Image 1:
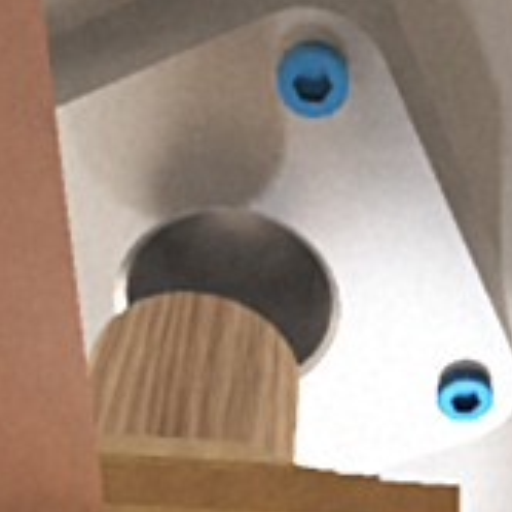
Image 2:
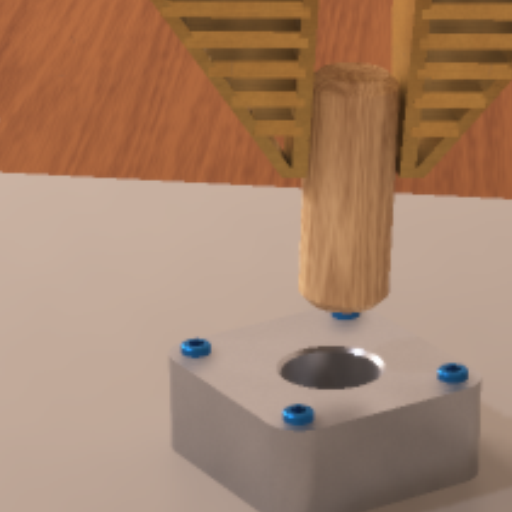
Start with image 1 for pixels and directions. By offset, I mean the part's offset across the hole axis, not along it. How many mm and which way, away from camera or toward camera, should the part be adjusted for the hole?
2.2 mm away from the camera.
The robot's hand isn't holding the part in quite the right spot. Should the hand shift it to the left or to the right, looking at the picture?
It should shift it to the right.
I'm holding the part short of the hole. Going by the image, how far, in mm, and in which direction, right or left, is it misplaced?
1.8 mm, left
